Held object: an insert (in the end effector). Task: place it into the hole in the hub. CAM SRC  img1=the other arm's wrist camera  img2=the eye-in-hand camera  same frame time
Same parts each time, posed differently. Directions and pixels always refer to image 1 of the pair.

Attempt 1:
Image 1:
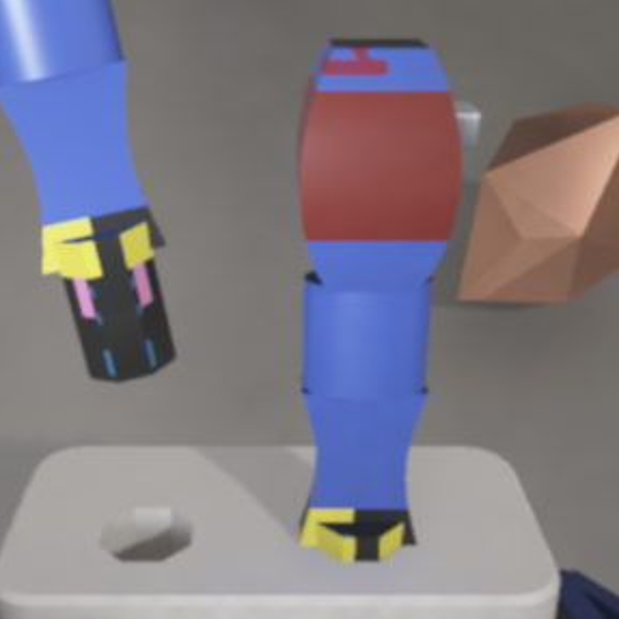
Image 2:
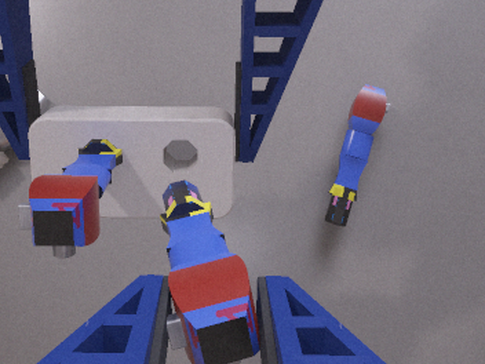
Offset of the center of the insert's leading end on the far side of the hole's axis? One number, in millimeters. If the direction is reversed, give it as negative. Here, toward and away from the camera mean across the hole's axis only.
6.1
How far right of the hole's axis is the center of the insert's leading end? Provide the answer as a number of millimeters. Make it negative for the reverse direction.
-0.3
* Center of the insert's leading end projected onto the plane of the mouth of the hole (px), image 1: [142, 505]
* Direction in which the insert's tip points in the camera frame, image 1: [0.17, 0.91, 0.39]

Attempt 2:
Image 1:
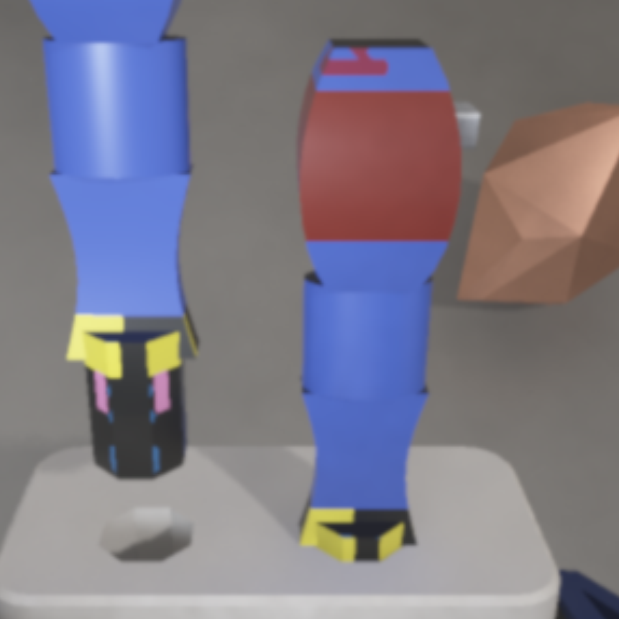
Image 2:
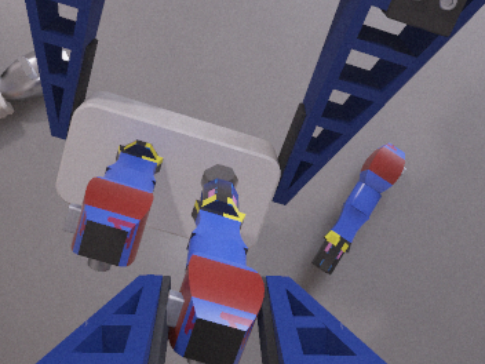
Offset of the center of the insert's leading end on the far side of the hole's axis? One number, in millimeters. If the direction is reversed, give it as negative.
0.0
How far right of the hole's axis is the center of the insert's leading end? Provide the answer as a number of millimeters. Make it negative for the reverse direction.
0.0
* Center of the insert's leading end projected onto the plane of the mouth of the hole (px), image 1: [146, 533]
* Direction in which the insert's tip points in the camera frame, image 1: [0.00, 0.91, 0.41]

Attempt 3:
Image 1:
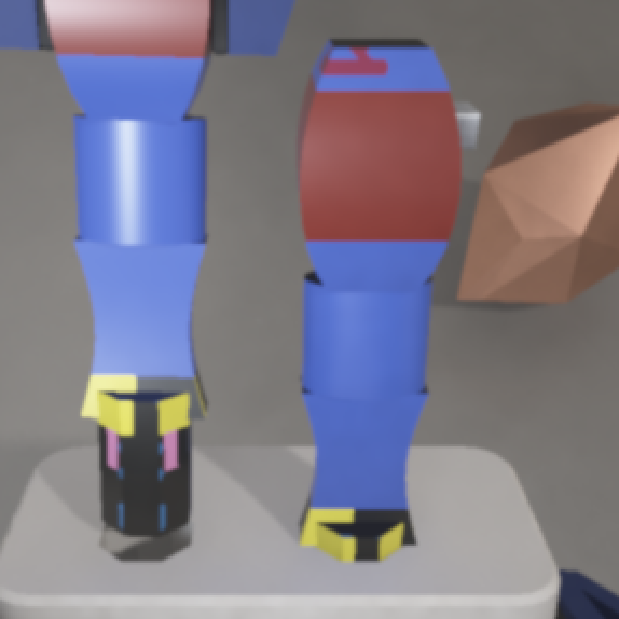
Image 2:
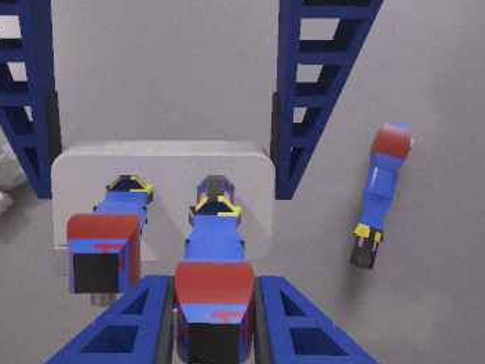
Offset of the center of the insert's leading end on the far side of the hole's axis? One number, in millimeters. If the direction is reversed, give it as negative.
-0.2
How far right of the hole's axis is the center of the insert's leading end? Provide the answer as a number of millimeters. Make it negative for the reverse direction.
0.2
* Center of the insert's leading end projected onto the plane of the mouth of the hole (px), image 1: [149, 535]
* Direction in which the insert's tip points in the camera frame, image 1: [-0.03, 0.95, 0.32]

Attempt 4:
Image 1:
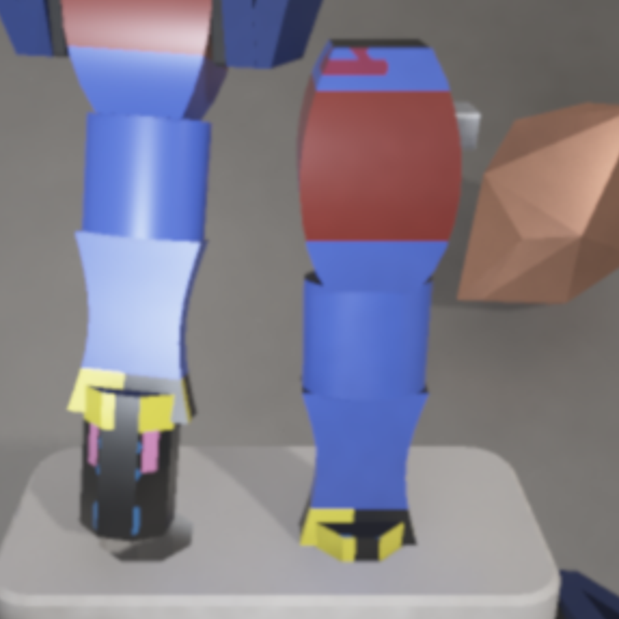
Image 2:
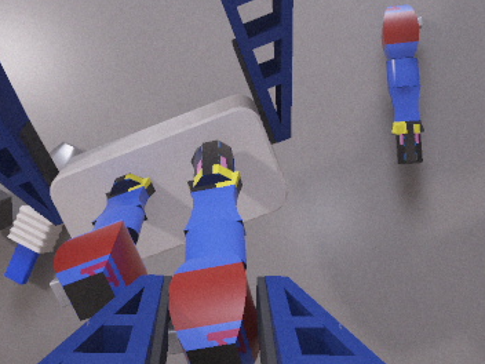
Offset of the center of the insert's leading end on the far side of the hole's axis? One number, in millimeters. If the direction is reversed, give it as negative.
-1.8
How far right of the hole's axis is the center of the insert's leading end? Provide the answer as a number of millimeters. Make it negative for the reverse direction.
-2.2
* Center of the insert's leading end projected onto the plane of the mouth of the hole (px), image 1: [128, 545]
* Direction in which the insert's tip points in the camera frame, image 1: [-0.08, 0.98, 0.19]

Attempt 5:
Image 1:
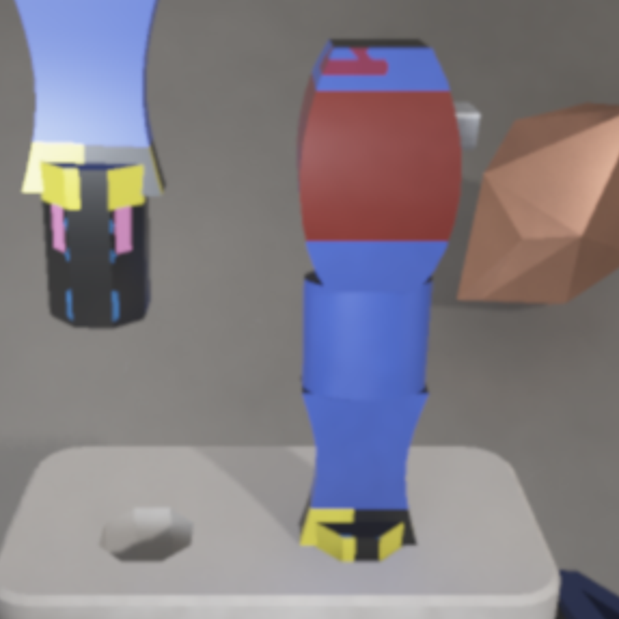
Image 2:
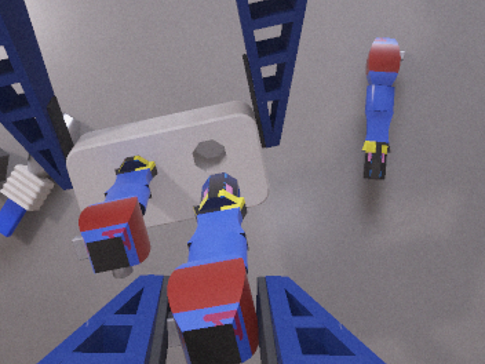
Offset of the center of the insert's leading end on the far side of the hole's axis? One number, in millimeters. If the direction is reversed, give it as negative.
1.1
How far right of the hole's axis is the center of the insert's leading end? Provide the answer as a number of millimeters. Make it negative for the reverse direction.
-3.2
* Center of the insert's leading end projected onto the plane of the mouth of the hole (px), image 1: [118, 531]
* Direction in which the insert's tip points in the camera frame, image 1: [-0.04, 0.91, 0.40]
